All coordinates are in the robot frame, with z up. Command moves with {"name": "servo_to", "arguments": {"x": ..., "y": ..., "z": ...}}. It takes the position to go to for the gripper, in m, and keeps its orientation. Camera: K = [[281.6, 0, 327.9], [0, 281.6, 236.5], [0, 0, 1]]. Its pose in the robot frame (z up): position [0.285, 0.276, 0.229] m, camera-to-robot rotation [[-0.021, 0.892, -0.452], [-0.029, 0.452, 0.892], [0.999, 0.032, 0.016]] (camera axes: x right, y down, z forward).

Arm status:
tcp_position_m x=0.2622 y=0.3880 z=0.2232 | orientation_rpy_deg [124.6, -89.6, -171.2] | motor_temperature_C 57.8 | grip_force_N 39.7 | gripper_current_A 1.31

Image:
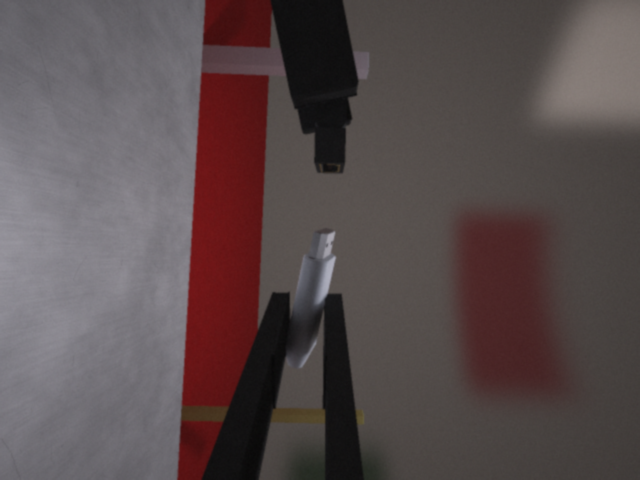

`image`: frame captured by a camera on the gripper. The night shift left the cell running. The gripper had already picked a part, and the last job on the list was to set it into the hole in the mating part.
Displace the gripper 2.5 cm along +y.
{"name": "servo_to", "arguments": {"x": 0.2622, "y": 0.4130, "z": 0.2232}}
